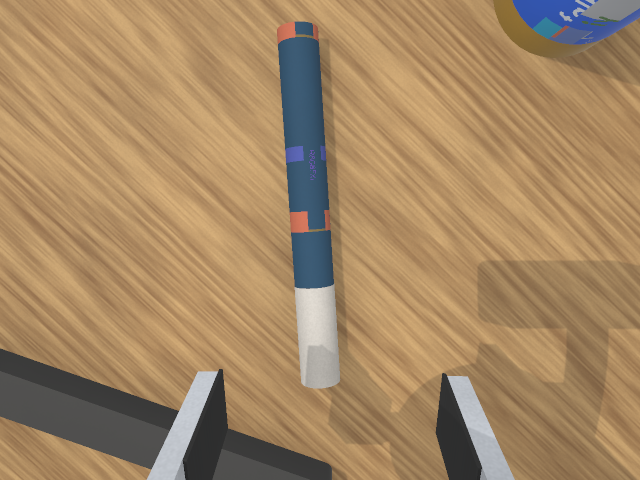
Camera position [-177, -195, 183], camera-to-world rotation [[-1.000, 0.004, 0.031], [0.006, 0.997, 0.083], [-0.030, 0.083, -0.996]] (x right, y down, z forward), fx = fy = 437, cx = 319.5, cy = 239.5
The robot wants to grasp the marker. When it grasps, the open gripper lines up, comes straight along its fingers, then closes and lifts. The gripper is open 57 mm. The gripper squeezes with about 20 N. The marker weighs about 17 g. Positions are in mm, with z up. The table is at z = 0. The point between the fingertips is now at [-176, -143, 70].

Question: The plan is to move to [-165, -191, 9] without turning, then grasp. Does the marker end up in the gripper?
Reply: Yes.

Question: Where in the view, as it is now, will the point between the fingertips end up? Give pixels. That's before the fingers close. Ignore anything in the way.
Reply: [305, 215]

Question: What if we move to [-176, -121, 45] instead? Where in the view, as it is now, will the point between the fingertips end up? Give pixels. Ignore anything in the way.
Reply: [332, 430]

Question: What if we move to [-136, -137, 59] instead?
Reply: [198, 402]

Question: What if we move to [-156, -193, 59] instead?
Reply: [260, 211]

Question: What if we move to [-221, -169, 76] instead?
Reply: [514, 311]
